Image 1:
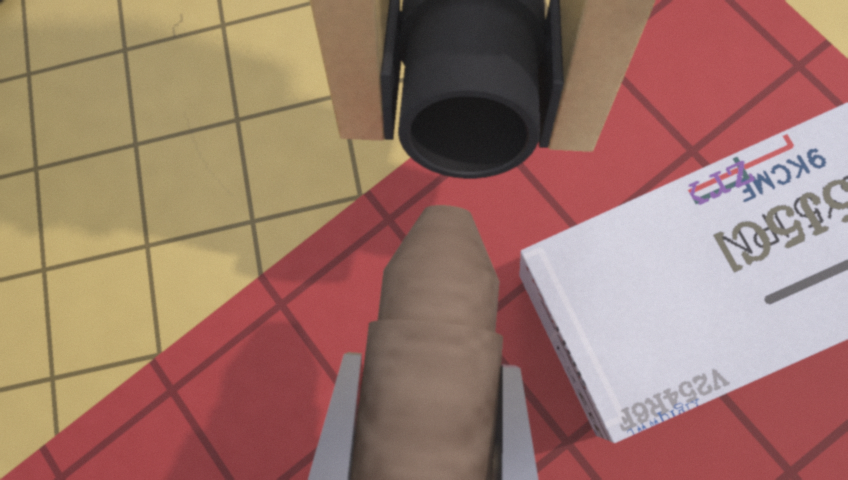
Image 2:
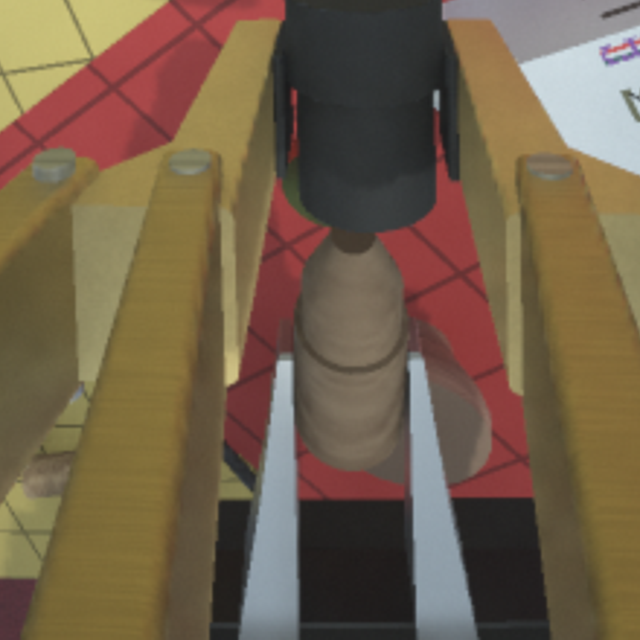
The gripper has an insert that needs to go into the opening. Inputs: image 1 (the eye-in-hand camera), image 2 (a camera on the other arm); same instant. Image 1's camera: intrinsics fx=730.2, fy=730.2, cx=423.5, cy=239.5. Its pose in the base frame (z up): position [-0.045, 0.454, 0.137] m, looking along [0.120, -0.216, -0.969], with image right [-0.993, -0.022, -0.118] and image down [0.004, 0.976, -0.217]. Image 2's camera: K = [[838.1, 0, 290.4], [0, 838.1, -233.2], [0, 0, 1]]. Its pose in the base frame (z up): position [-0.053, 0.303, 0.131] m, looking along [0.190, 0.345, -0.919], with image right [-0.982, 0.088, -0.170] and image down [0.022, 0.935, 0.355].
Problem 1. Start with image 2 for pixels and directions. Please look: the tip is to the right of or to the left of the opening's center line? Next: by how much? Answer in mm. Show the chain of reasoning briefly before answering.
Tip at [353, 235], opening at [367, 194]
Gap along the axis ≈ 10.1 mm
Pushed straight in, it lands at [351, 176]
Its miss has a component of 15.3 px to the left
Scale that way ≈ 6.15 px/mm
Offset = 15.3 / 6.15 = 2.5 mm
Answer: 2.5 mm left

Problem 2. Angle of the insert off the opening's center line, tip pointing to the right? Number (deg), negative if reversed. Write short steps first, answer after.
Tip at [353, 235]
30 mm back along its center line: [349, 364]
If it were straight, that would be at [357, 412]
The difference has a component of 7.2 px to the left
At about 5.79 px/mm, that's 7.2 / 5.79 = 1.2 mm
Its tail end leans asin(1.2 / 30) = 2° that way, so its tip points to the right
Answer: 2

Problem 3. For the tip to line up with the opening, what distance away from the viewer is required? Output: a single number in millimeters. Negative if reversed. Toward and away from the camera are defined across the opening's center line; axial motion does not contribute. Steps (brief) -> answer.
Image 2: tip at [353, 235], opening at [367, 194]
Image 1: tip at [447, 212], opening at [468, 138]
Let g be the gap along the axis, d the offset away from image 2's camera, and s the offset to the right in image 2
s ≈ -2.5 mm
In image 2 it looks 6.1 mm out along the axis: 0.88 g - 0.47 d = 6.1
In image 1 it looks 11.4 mm out along the axis: 0.77 g + 0.64 d + 0.03 s = 11.4
Solving: g = 10.0 mm, d = 5.8 mm
Answer: -5.8

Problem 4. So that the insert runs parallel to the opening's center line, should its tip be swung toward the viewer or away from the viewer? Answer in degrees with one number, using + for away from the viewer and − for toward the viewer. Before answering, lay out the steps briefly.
Tip at [353, 235]
30 mm back along its center line: [349, 364]
If it were straight, that would be at [357, 412]
The difference has a component of 39.8 px away from the viewer
At about 4.4 px/mm, that's 39.8 / 4.4 = 9.0 mm
Its tail end leans asin(9.0 / 30) = 17° that way, so its tip points toward the viewer
Answer: 17
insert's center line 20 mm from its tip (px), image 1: [434, 341]
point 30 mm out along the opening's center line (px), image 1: [461, 313]
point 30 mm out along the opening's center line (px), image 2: [372, 379]
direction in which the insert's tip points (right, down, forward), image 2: [0.00, -0.95, -0.32]
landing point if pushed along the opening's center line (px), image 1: [450, 160]

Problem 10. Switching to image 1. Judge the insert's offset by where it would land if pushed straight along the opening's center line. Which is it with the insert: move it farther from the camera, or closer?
Move it closer to the camera, 5.7 mm.

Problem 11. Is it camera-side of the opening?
No.
